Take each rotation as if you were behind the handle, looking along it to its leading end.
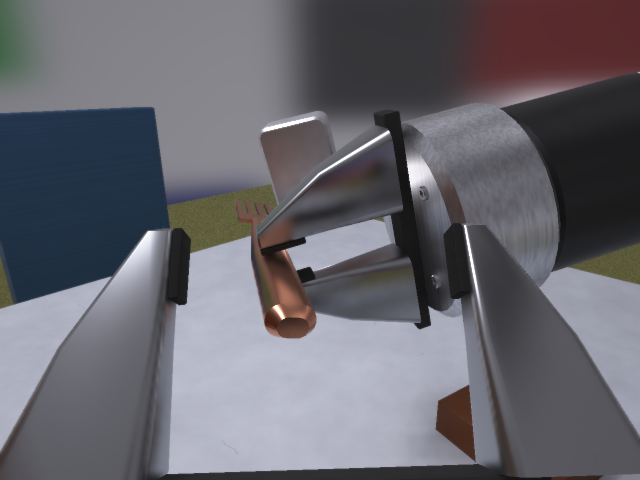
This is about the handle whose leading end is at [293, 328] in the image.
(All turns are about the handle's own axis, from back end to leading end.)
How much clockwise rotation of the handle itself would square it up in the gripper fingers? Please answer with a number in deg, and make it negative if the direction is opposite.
24
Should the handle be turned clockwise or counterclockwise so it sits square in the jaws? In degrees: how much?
24° clockwise
